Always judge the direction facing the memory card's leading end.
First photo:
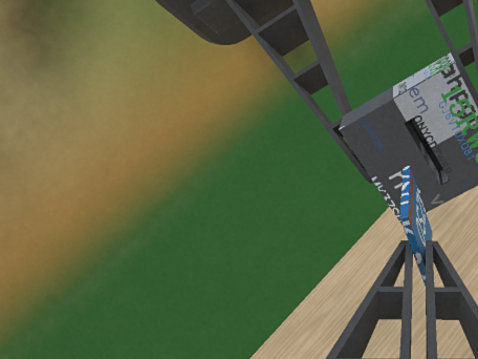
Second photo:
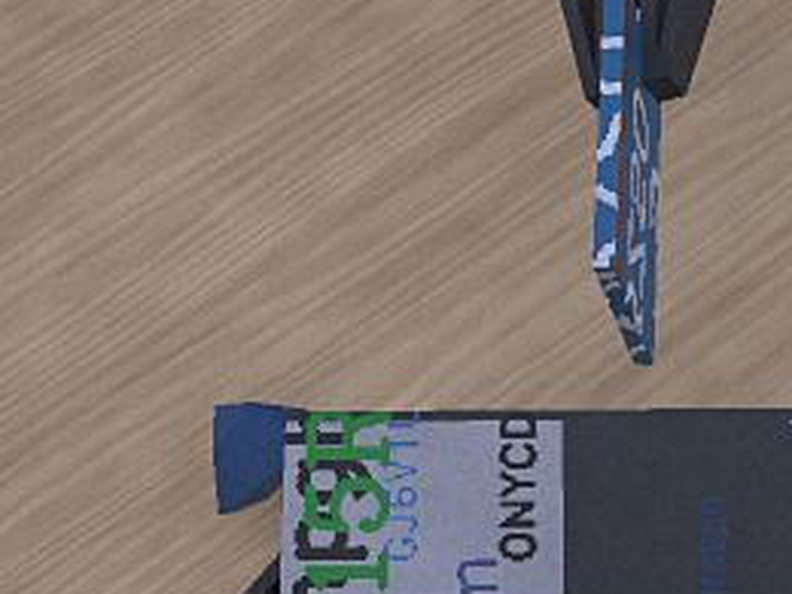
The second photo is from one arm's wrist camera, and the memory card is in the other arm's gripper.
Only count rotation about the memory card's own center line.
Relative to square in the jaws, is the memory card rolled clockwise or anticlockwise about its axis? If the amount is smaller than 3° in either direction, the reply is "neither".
Clockwise
